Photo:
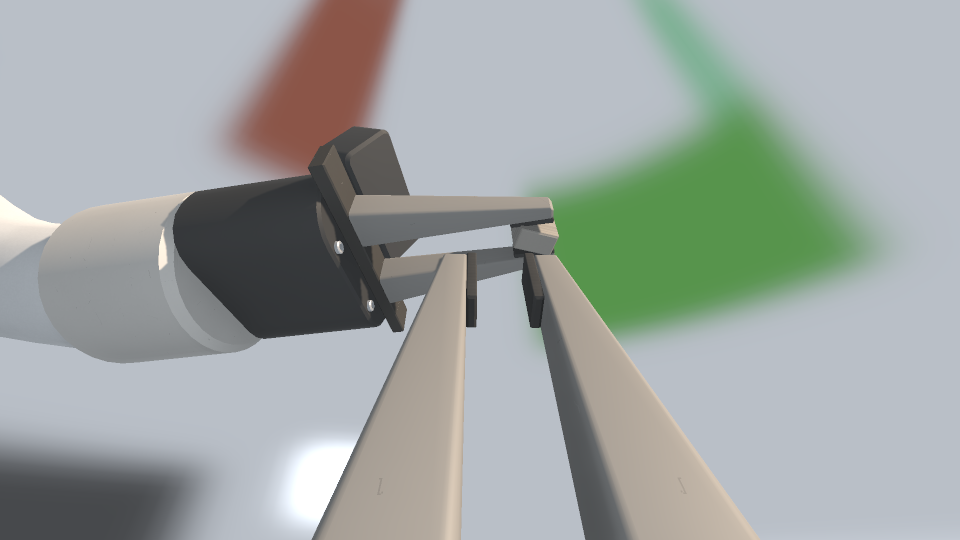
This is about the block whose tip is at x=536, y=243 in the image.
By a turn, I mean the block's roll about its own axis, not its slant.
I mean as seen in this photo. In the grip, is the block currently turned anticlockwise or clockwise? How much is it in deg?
24.3° clockwise
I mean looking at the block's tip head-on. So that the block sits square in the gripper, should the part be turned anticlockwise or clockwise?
Anticlockwise
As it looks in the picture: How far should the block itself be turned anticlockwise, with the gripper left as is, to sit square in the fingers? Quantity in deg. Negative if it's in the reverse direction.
24.3
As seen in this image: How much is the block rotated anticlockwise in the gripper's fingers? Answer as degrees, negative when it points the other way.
-24.3
